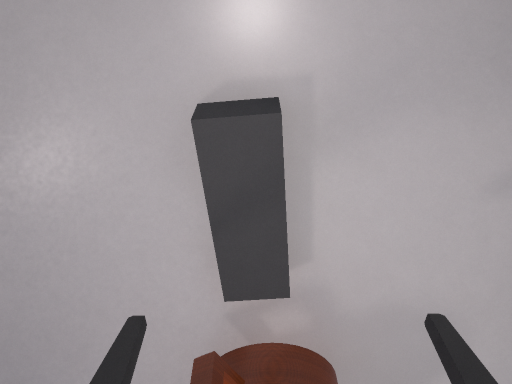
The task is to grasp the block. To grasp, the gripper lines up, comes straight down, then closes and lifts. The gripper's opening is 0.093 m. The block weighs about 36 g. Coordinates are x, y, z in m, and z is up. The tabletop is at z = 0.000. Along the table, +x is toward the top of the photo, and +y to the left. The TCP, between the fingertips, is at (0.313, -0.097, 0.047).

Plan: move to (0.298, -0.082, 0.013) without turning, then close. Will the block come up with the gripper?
Yes.

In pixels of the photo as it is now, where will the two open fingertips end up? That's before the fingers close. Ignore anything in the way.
(134, 279) and (350, 278)
